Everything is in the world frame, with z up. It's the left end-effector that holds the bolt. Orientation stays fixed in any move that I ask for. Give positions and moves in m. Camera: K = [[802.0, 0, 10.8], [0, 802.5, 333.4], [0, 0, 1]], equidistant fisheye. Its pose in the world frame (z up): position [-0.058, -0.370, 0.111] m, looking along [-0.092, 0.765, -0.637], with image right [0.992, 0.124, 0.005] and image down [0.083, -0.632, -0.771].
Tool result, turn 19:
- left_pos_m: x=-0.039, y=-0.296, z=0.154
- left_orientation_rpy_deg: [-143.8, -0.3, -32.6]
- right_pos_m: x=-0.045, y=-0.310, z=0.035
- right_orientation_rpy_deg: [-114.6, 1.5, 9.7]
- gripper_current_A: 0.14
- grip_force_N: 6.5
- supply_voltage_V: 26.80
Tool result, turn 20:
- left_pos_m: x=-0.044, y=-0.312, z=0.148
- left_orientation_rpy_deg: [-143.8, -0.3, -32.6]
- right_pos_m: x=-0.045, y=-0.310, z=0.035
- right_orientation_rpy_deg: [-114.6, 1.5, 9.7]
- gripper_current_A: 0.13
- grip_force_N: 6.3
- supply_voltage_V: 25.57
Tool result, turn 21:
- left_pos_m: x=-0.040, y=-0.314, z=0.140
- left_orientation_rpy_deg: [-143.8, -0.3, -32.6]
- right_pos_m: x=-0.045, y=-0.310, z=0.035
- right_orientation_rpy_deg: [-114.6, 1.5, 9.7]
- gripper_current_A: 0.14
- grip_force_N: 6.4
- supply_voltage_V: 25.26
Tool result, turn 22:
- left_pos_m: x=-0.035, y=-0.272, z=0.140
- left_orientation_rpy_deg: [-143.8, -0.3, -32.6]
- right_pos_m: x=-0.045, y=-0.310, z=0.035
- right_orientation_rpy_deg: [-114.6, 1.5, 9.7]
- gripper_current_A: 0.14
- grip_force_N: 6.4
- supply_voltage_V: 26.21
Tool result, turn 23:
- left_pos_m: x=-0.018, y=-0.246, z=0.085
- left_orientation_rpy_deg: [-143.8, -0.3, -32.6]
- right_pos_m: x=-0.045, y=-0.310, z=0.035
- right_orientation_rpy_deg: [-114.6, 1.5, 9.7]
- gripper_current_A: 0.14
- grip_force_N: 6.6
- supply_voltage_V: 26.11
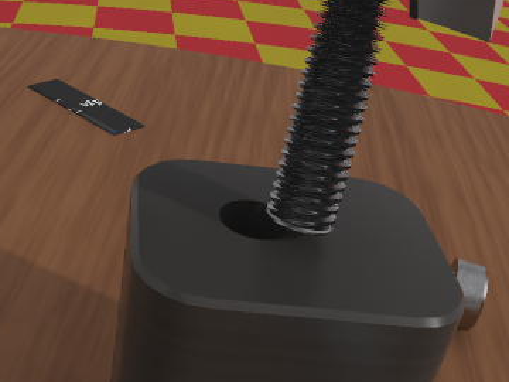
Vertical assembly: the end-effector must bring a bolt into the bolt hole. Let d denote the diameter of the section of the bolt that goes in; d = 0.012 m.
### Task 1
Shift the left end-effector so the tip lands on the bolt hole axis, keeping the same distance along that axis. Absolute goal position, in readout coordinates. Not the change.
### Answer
x=-0.024, y=-0.242, z=0.085
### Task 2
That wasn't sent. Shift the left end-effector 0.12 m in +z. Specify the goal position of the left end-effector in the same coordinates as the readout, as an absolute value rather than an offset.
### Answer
x=-0.018, y=-0.246, z=0.205
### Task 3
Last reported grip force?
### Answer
6.6 N
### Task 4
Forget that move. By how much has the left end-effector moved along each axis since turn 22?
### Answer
x=0.017, y=0.026, z=-0.055
